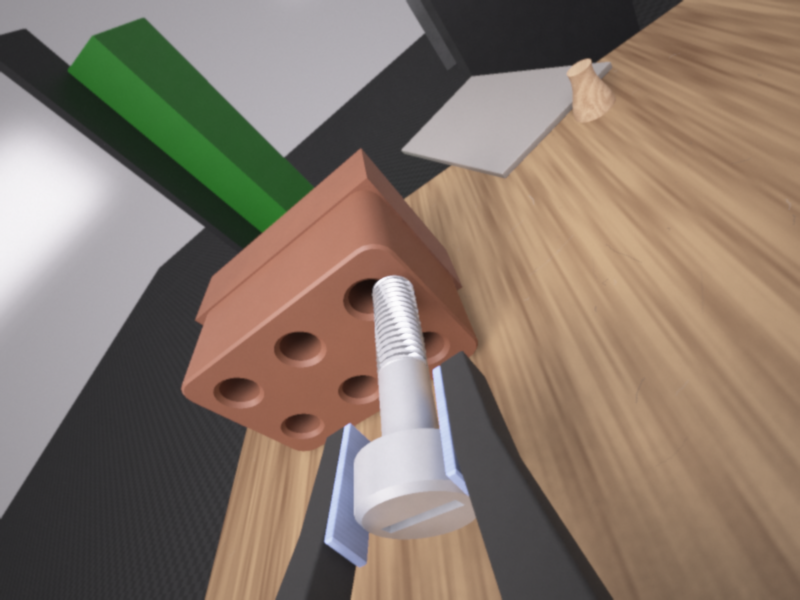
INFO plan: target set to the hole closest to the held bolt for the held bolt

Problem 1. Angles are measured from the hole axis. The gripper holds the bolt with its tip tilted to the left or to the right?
The tip is tilted to the right.
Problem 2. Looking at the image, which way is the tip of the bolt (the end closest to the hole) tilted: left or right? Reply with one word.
right
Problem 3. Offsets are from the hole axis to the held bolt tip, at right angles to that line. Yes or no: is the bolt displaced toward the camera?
Yes
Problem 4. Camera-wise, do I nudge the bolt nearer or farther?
farther
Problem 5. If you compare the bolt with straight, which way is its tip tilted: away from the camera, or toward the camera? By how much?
Toward the camera, 2 degrees
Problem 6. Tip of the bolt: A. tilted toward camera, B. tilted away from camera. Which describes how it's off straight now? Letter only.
A
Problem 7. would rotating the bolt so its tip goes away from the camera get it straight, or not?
yes
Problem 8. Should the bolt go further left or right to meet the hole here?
left
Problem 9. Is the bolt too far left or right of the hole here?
right
